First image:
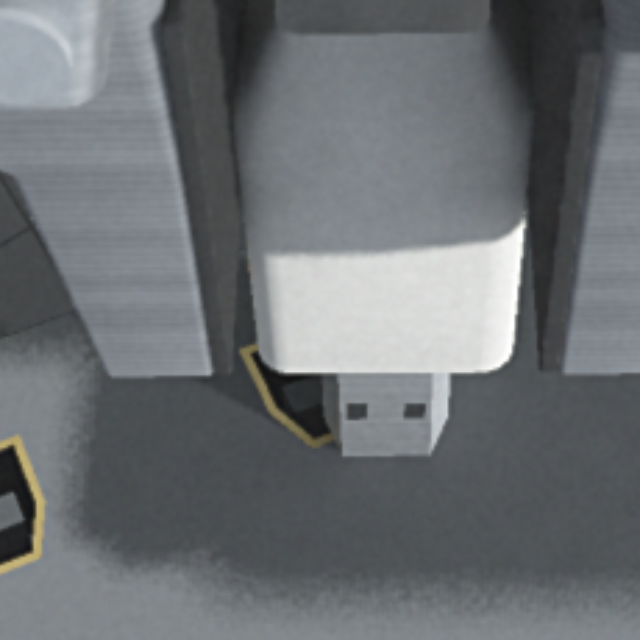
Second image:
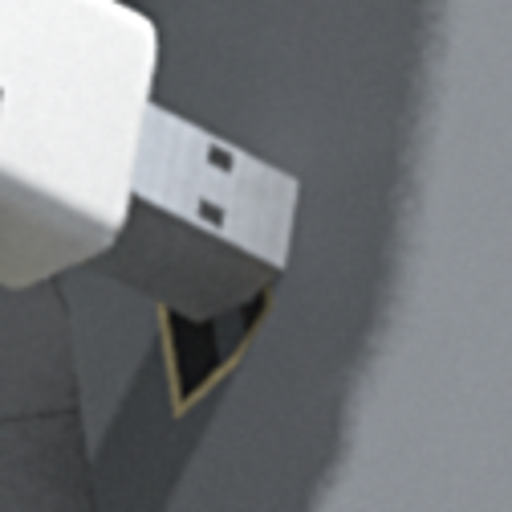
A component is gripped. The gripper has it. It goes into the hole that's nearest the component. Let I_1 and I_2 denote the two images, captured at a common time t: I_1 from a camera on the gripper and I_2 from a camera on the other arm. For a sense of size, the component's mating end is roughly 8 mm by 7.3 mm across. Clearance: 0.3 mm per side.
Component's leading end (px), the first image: [385, 408]
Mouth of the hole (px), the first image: [332, 376]
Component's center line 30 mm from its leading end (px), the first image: [383, 106]
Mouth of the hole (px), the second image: [216, 312]
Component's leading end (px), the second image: [252, 244]
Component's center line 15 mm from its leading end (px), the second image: [44, 137]
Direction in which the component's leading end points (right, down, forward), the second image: [0.84, 0.38, 0.37]
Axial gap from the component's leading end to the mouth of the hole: 0.2 mm
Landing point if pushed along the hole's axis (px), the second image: [254, 245]
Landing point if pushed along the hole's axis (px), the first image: [385, 409]

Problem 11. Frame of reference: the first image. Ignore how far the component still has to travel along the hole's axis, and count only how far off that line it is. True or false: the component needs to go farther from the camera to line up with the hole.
True

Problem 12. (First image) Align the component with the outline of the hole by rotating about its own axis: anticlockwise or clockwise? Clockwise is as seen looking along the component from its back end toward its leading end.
Anticlockwise

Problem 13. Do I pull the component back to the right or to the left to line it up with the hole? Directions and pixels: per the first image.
left

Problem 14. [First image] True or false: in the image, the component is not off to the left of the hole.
True

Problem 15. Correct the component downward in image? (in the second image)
Yes

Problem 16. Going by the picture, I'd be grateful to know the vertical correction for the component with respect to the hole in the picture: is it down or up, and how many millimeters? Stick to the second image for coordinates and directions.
Down, 4.4 mm
